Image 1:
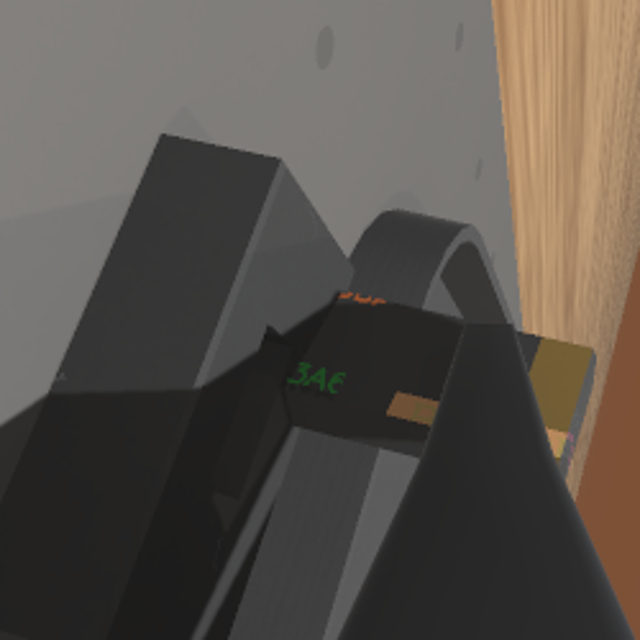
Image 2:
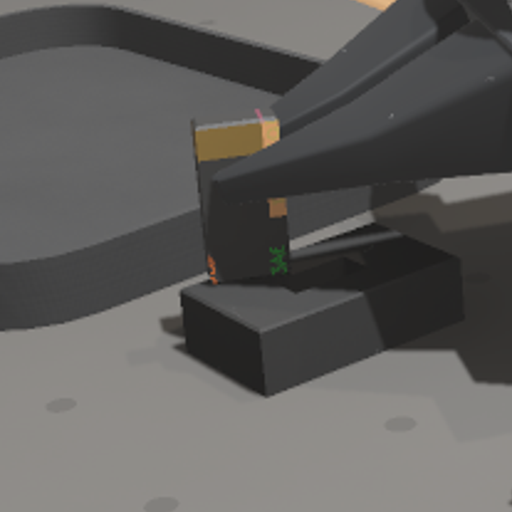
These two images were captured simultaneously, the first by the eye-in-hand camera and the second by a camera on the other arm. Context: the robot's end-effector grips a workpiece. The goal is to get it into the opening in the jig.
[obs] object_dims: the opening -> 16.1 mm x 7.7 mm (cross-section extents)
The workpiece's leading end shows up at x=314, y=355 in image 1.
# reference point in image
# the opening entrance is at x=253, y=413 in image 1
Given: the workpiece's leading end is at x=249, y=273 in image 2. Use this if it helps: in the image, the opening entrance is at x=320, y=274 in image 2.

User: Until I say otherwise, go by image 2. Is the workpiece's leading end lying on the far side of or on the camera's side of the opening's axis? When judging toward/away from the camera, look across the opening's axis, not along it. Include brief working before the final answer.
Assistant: Image 2: tip at x=249, y=273, opening at x=320, y=274
Image 1: tip at x=314, y=355, opening at x=253, y=413
Let g be the gap along the axis, d the offset away from image 2's camera, and s the offset to the right in image 2
s ≈ -12.6 mm
In image 2 it looks 1.4 mm out along the axis: 0.92 g + 0.39 d + 0.01 s = 1.4
In image 1 it looks -7.6 mm across the axis (down is positive): 0.64 d + 0.77 s = -7.6
Solving: g = 0.3 mm, d = 3.3 mm
So: Far side
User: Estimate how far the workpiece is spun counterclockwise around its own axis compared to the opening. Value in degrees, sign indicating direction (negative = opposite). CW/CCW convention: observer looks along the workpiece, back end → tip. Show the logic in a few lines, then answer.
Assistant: Across its tip, its midline runs from x=212, y=279 to x=286, y=268
Matched to the opening, that would run from x=218, y=284 to x=280, y=263
So it's rolled about 25° clockwise
So: -25
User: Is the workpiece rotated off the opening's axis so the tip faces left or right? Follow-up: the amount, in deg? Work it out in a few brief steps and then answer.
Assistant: Tip at x=249, y=273
20 mm back along its center line: x=239, y=170
If it were straight, that would be at x=238, y=169
The difference has a component of 0.7 px right
At about 5.66 px/mm, that's 0.7 / 5.66 = 0.1 mm
Its back end leans asin(0.1 / 20) = 0° that way
So: 0 deg
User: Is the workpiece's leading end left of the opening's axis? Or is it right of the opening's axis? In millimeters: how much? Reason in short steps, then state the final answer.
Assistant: Tip at x=249, y=273, opening at x=320, y=274
Gap along the axis ≈ 0.2 mm
Pushed straight in, it lands at x=249, y=274
Its miss has a component of 70.3 px left
Scale that way ≈ 5.56 px/mm
Offset = 70.3 / 5.56 = 12.6 mm
So: 12.6 mm left
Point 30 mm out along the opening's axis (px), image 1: x=554, y=491
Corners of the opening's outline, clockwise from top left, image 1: x=268, y=323, x=293, y=347, x=238, y=500, x=207, y=488
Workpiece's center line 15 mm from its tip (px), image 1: x=444, y=387
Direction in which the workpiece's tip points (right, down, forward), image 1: [-0.96, -0.22, 0.17]
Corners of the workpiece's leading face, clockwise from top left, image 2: x=210, y=273, x=284, y=263, x=288, y=273, x=214, y=284
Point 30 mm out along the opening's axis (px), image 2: x=305, y=116
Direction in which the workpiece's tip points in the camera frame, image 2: [0.06, 0.93, 0.35]
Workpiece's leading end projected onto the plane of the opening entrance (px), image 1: x=312, y=355
